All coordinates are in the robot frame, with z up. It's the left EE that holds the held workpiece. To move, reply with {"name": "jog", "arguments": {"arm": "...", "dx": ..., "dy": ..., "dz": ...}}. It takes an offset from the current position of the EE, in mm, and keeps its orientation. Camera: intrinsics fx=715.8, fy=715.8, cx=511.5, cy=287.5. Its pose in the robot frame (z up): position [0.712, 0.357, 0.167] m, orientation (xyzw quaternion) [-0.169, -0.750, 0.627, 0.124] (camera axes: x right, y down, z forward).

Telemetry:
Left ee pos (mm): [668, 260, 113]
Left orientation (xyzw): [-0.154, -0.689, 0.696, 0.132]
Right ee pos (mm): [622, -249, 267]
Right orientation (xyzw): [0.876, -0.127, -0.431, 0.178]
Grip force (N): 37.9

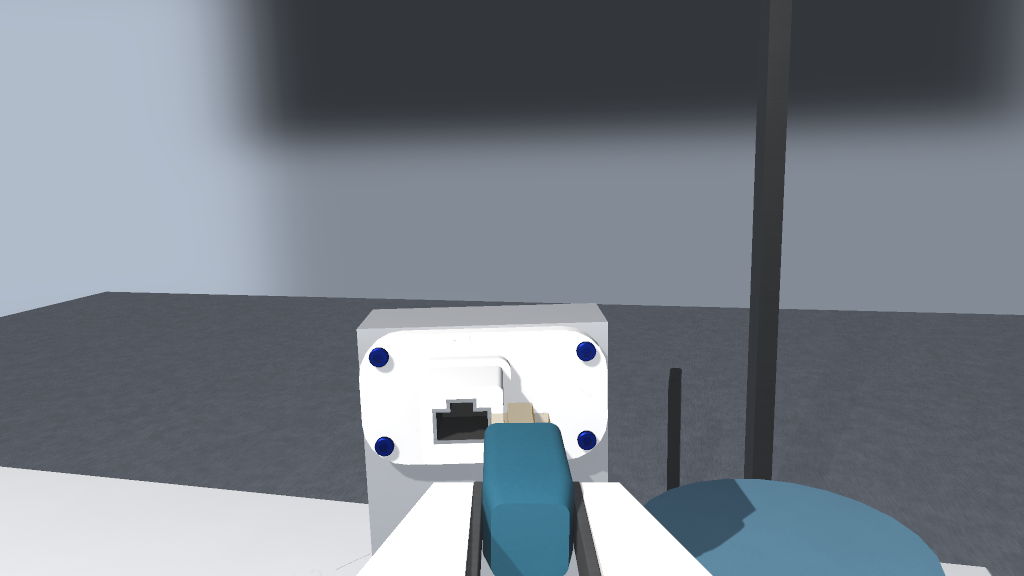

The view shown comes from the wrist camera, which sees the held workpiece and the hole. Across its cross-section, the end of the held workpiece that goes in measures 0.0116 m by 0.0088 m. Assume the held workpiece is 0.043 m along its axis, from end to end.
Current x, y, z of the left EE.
[668, 260, 113]
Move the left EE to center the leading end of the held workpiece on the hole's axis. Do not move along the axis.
{"name": "jog", "arguments": {"arm": "left", "dx": 12, "dy": -5, "dz": -7}}
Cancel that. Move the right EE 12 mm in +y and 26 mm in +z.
{"name": "jog", "arguments": {"arm": "right", "dx": 0, "dy": 12, "dz": 26}}
